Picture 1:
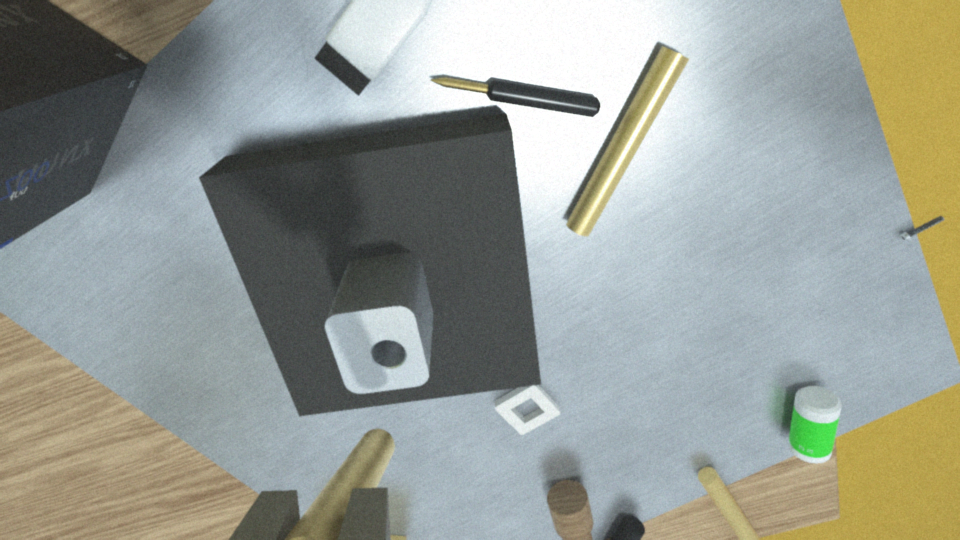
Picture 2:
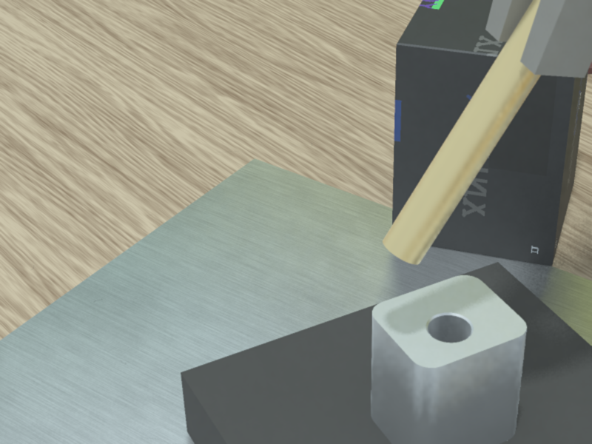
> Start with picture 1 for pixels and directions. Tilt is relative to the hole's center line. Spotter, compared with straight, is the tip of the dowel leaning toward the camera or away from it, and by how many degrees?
Away from the camera, 31.5°

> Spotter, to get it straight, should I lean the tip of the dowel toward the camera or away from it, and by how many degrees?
Toward the camera, 31.5°

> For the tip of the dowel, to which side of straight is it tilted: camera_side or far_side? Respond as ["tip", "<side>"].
["tip", "far_side"]

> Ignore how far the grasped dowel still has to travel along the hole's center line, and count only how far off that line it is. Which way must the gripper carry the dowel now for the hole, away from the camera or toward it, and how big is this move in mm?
Toward the camera, 15.9 mm.

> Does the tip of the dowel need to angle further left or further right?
Further left
